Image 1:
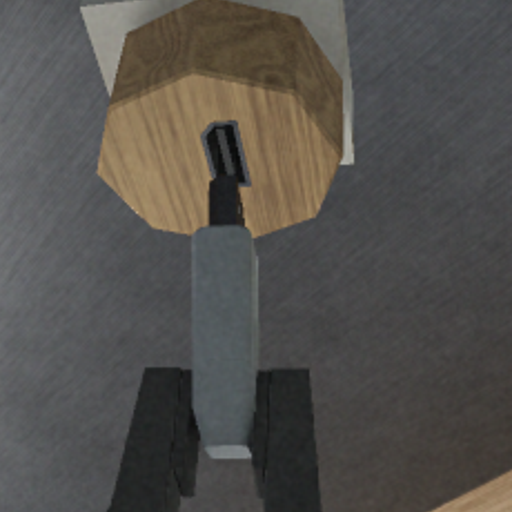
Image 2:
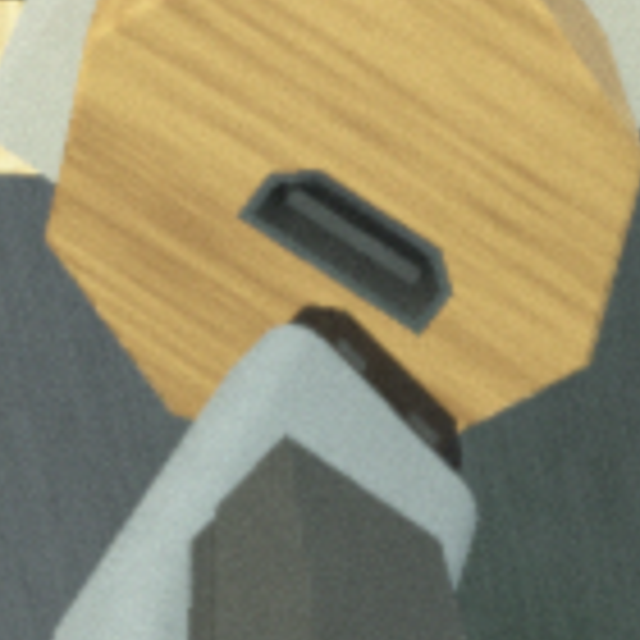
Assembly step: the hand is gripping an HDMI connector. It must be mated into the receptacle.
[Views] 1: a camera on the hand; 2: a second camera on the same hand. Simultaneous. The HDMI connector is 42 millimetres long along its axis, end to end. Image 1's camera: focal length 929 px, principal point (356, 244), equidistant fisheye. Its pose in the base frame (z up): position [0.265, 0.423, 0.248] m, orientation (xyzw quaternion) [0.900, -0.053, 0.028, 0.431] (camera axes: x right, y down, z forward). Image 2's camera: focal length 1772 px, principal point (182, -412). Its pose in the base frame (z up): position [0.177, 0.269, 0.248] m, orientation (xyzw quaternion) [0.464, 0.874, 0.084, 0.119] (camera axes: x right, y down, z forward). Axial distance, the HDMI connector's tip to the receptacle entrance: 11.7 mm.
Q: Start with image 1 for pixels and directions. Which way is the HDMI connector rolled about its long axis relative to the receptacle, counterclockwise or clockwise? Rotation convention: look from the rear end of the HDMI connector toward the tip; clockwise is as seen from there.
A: Clockwise
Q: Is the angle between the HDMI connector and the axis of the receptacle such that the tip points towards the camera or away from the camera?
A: Towards
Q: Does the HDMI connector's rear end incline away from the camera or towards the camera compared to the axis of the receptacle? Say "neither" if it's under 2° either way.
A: Away
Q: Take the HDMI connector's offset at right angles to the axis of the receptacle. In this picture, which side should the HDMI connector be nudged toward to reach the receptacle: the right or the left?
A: It should be nudged toward the left.
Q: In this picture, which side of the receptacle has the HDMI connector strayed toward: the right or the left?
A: It has strayed toward the right.
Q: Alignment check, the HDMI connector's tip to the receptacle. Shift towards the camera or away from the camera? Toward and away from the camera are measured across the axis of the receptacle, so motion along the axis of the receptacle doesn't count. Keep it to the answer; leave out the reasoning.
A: Away
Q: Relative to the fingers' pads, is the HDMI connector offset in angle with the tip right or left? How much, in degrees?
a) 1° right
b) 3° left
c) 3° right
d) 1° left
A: b
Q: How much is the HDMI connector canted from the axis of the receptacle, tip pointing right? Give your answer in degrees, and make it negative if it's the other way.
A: -5
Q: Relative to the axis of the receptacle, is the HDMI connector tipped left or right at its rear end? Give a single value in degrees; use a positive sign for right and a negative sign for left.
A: 5
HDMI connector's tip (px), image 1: (226, 193)
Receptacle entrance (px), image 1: (225, 155)
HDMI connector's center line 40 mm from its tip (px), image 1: (228, 440)
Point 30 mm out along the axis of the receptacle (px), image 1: (211, 298)
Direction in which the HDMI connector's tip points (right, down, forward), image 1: [-0.05, -0.92, 0.38]
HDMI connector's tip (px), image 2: (379, 383)
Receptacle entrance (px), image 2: (354, 242)
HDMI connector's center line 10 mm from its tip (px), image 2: (343, 459)
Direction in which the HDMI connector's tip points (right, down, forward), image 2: [0.33, -0.04, 0.94]
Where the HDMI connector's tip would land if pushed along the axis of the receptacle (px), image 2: (376, 282)
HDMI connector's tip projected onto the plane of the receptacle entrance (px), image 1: (231, 142)
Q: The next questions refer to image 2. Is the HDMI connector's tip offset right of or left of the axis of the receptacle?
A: Right
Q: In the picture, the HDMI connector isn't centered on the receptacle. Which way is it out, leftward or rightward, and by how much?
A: Rightward, 1.6 mm
